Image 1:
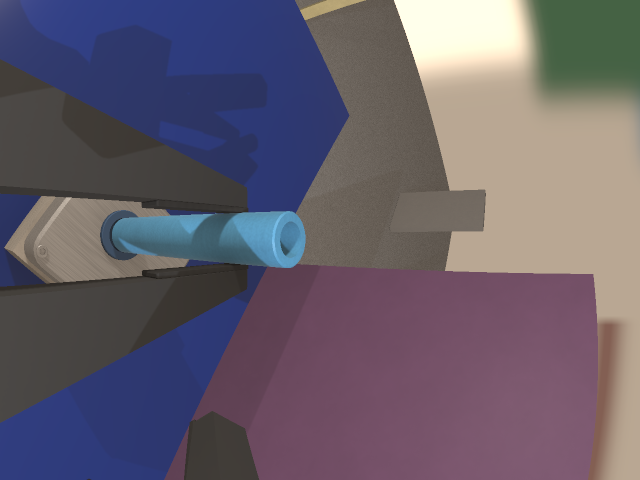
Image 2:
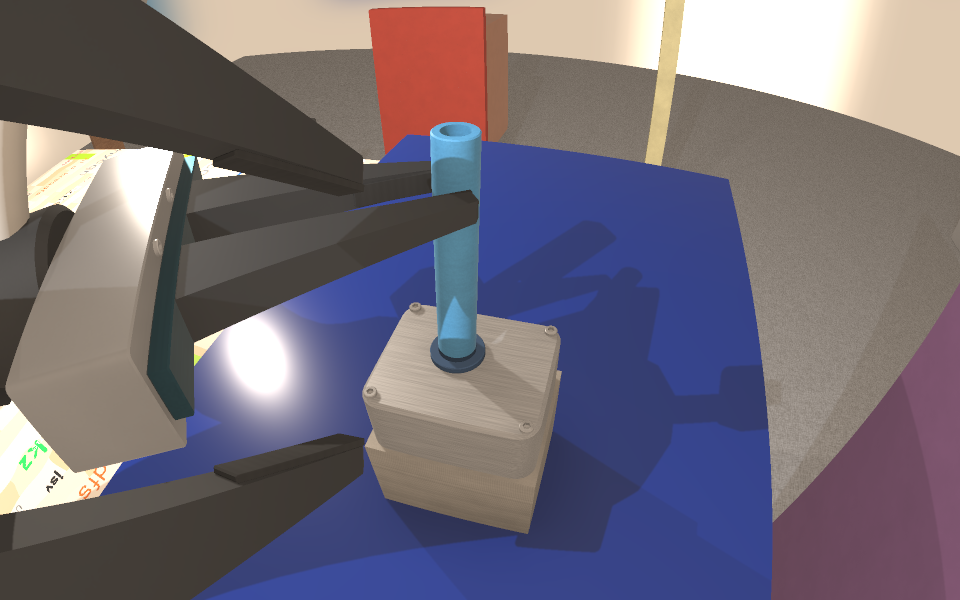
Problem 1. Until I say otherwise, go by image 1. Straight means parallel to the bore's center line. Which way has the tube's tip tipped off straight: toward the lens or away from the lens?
Toward the lens, by 3°.
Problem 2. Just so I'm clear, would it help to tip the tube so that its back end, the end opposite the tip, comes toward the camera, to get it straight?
Yes
